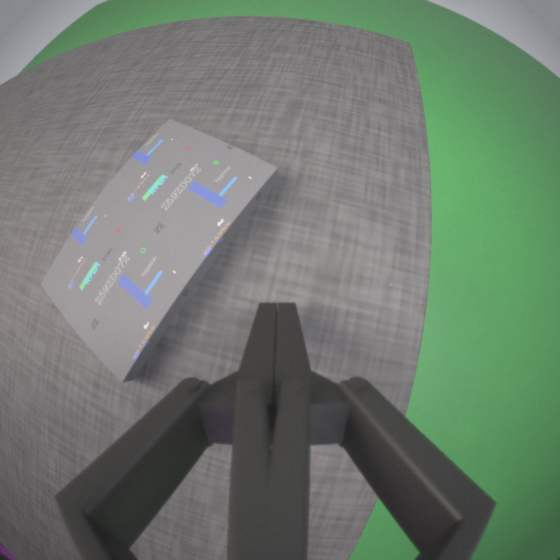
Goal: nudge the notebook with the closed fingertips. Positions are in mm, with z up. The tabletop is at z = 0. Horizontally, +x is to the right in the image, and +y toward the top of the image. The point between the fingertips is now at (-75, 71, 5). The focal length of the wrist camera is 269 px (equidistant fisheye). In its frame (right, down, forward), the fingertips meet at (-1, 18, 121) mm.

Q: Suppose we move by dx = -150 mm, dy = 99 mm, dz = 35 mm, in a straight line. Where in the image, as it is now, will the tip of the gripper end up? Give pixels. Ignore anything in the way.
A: (45, 146)

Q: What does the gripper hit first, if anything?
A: The notebook

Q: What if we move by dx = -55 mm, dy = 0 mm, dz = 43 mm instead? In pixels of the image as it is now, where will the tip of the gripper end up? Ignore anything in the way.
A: (114, 303)
